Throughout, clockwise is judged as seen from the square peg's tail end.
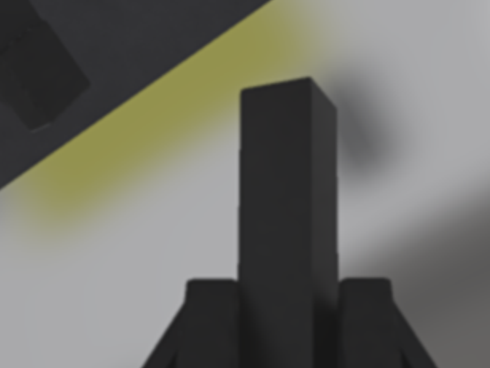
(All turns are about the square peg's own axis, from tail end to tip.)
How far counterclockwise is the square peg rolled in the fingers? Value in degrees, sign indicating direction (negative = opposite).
23
